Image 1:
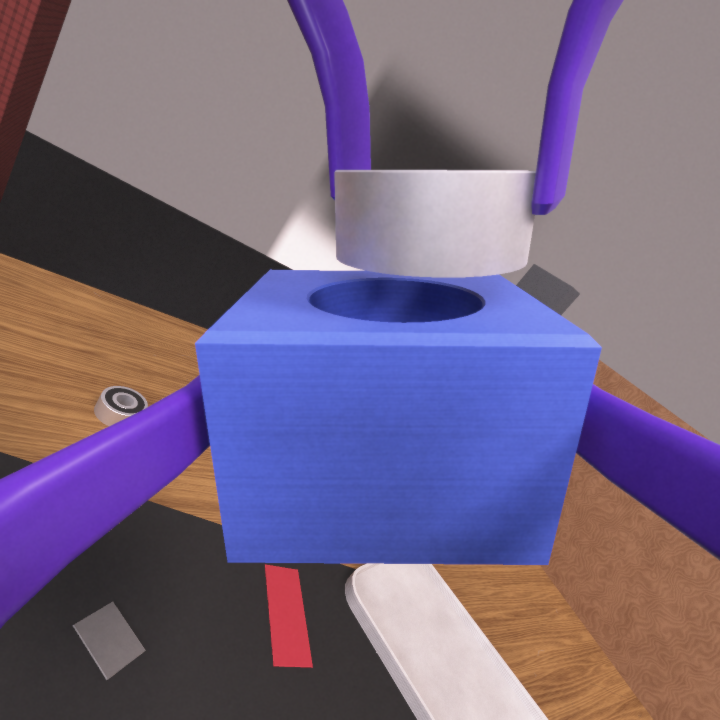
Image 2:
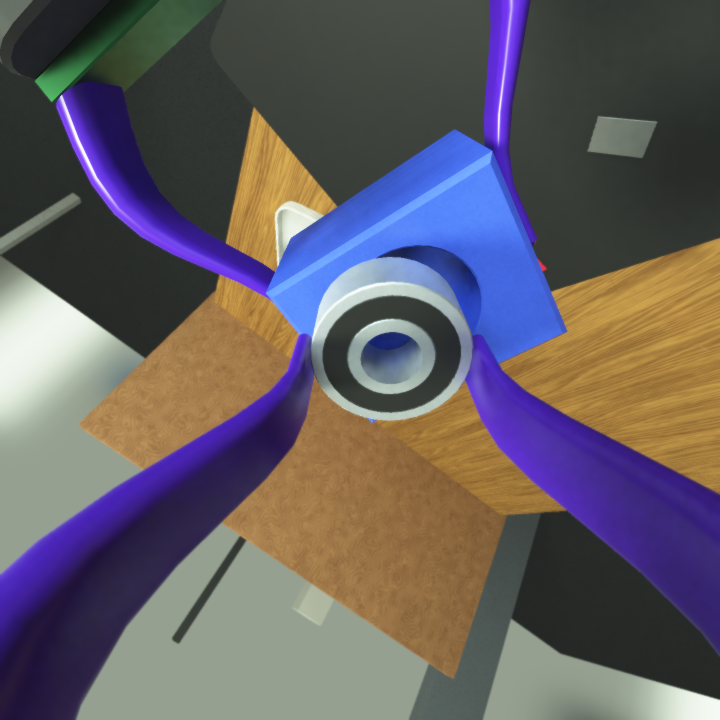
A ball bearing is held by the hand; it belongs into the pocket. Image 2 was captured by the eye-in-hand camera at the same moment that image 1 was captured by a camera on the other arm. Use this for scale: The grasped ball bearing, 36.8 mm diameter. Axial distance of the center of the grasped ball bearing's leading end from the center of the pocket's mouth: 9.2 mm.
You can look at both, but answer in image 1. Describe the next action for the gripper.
Shift the ball bearing 6.5 mm left and 3.9 mm away from the camera. Then slide it straight in.
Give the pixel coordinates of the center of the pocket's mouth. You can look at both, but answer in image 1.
[394, 295]
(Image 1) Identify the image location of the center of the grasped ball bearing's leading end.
[428, 256]
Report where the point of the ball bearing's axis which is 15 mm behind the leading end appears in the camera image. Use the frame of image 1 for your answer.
[434, 174]
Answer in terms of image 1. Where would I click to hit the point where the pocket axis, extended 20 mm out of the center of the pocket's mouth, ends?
[399, 197]
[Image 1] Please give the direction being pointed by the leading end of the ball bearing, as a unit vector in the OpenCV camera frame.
[0.00, 0.91, 0.40]
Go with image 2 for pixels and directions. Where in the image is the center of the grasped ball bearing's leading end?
[388, 326]
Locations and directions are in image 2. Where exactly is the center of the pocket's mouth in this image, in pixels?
[414, 312]
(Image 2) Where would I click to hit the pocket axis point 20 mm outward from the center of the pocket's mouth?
[422, 351]
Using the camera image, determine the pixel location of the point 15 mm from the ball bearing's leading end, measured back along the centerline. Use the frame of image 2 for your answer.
[391, 357]
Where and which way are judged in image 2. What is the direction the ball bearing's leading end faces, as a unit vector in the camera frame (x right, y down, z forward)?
[0.01, -0.54, 0.84]
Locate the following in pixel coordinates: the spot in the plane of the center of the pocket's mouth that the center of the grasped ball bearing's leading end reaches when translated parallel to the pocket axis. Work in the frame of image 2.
[386, 310]
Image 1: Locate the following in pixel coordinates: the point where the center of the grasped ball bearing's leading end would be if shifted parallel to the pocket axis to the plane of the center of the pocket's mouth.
[425, 301]
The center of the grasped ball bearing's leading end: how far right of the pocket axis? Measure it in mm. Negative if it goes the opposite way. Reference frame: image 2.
-7.3
